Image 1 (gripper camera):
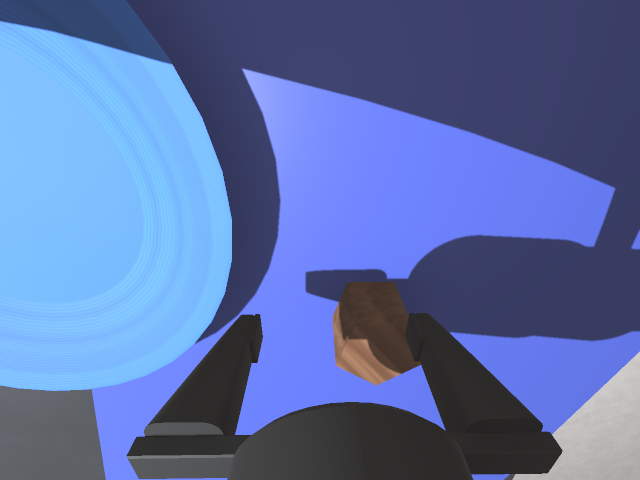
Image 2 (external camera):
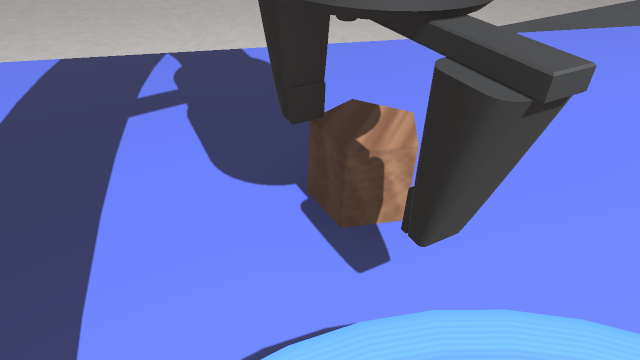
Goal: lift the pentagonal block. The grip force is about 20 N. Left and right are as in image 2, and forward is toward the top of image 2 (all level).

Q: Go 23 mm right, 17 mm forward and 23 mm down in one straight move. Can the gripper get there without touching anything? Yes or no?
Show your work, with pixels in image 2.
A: Path of the gripper's tip: (355, 164) to (404, 190)
Height above the table: 38 mm to 15 mm
After 3 mm, a finger hits the pentagonal block at (313, 123).
Answer: No
